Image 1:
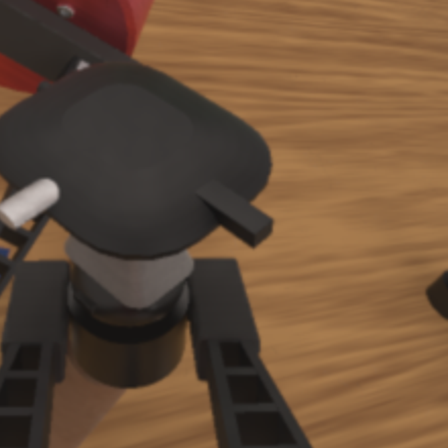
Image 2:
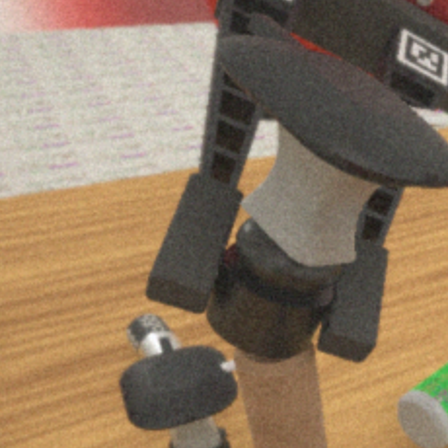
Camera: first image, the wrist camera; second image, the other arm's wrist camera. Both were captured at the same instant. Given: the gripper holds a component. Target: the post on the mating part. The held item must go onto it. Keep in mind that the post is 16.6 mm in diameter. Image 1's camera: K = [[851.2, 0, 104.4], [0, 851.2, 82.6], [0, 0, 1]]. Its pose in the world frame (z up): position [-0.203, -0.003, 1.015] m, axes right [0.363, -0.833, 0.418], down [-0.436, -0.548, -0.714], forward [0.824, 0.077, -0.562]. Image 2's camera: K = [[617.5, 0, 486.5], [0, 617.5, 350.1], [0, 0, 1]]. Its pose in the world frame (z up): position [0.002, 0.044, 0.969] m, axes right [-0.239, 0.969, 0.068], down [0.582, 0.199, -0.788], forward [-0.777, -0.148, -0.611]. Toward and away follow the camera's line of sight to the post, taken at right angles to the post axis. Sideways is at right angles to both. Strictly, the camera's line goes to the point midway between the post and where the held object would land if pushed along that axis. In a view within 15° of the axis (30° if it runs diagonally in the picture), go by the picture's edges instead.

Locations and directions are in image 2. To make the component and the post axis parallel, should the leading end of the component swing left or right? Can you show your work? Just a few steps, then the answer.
Leading end at (260, 323)
50 mm back along its center line: (353, 102)
If it were straight, that would be at (211, 65)
The difference has a component of 134.5 px right
At about 6.35 px/mm, that's 134.5 / 6.35 = 21.2 mm
Its rear end leans asin(21.2 / 50) = 25° that way, so its leading end points left
Answer: Right

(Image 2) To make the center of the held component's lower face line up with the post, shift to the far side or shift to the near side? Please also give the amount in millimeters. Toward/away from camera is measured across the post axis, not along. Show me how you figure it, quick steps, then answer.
Image 2: leading end at (260, 323), post at (273, 344)
Image 1: leading end at (128, 338), post at (107, 343)
Let g be the gap along the axis, d the offset away from image 2's camera, and s the offset to the right in image 2
s ≈ -1.7 mm
In image 2 it looks 4.8 mm out along the axis: 0.81 g + 0.59 d = 4.8
In image 1 it looks 3.1 mm out along the axis: 0.67 g - 0.55 d - 0.51 s = 3.1
Solving: g = 4.7 mm, d = 1.7 mm
Answer: 1.7 mm to the near side

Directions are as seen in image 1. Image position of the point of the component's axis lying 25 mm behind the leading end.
(127, 249)

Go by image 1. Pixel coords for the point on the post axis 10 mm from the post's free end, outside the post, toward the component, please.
(130, 314)

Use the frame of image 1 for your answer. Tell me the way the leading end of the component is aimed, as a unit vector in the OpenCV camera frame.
[0.02, 0.79, 0.61]

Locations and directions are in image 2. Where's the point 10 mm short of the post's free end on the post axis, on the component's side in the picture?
(266, 305)

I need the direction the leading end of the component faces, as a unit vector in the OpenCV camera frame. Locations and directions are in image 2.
[-0.49, 0.72, 0.49]

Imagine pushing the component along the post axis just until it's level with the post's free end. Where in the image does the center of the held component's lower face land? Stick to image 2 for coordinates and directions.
(263, 341)

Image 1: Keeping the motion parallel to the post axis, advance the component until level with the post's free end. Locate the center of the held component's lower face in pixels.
(117, 352)
